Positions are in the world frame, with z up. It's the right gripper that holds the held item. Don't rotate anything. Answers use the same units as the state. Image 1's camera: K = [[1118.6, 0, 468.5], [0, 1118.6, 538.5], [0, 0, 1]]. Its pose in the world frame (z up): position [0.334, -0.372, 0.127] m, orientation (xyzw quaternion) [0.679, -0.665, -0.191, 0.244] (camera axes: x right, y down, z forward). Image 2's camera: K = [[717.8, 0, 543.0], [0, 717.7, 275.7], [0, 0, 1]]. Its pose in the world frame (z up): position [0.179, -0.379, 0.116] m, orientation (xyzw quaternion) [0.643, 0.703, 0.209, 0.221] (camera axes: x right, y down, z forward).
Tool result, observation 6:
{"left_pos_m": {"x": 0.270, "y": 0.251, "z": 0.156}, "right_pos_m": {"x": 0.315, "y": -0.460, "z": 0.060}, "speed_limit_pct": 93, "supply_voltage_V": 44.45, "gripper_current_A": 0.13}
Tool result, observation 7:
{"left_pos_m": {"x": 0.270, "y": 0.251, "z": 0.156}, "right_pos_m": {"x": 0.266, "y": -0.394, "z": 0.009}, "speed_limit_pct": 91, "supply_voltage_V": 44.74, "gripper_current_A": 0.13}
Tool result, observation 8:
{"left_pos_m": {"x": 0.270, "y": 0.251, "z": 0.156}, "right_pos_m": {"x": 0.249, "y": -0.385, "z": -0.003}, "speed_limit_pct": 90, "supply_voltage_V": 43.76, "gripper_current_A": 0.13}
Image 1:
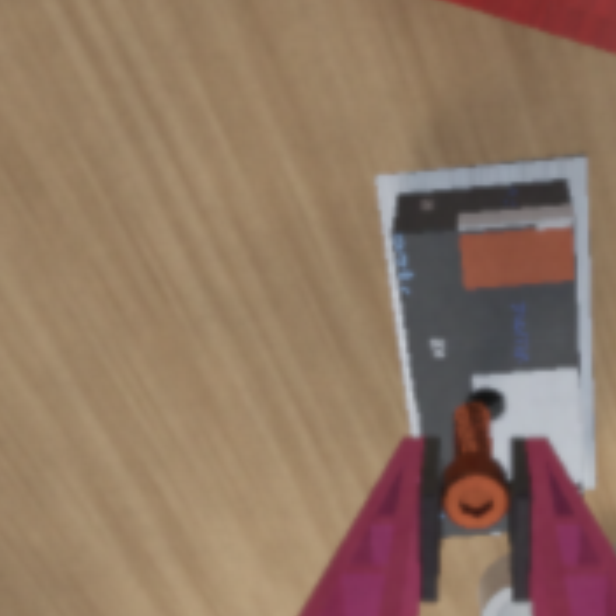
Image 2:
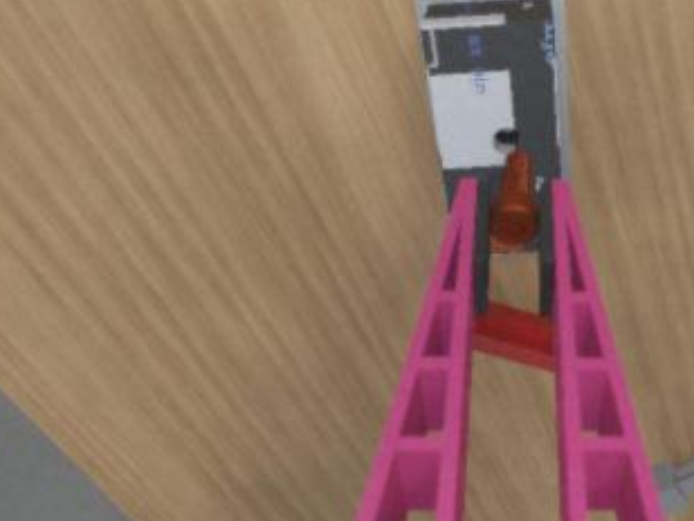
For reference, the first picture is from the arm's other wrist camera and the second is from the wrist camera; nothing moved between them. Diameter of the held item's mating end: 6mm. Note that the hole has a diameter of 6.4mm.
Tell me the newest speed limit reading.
90%

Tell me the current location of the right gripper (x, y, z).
{"x": 0.249, "y": -0.385, "z": -0.003}

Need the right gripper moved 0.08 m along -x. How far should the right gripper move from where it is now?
{"x": -0.080, "y": 0.000, "z": 0.000}

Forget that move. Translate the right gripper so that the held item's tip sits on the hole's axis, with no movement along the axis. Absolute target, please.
{"x": 0.248, "y": -0.387, "z": -0.003}
